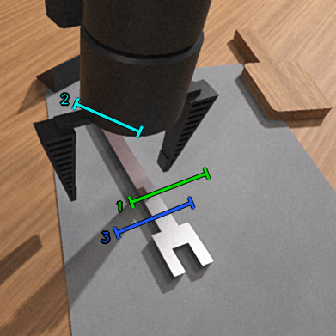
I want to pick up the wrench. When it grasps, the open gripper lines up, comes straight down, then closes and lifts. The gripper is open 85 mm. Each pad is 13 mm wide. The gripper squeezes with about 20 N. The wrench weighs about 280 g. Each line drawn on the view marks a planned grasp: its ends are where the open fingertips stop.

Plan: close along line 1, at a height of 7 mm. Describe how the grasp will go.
It's held firmly, and lifts cleanly.
